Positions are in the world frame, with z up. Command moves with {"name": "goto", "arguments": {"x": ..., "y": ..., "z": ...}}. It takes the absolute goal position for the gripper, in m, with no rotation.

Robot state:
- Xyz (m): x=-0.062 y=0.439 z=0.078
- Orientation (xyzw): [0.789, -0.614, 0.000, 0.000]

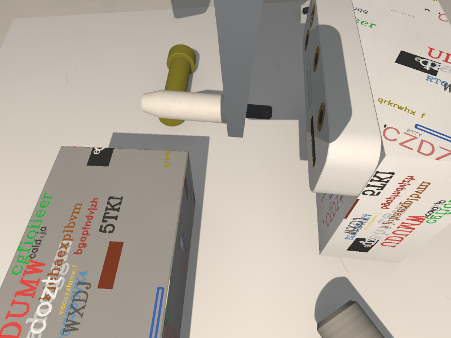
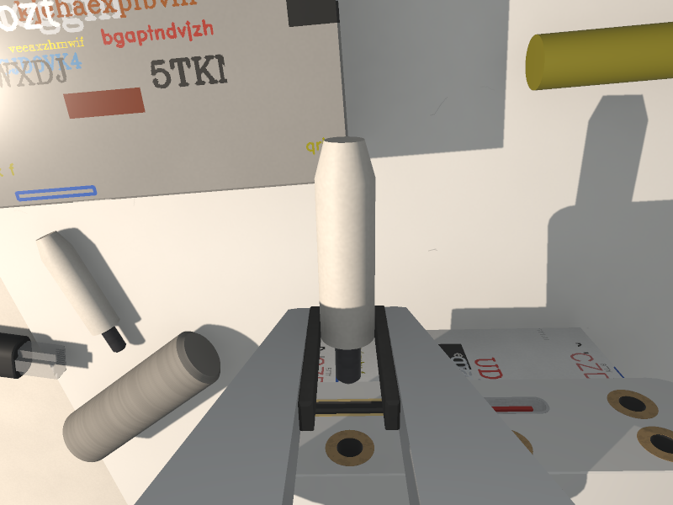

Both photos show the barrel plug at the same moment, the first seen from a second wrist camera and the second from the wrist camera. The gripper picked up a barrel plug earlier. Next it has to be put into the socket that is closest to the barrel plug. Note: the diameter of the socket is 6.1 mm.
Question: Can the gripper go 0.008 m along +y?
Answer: {"name": "goto", "arguments": {"x": -0.062, "y": 0.447, "z": 0.078}}
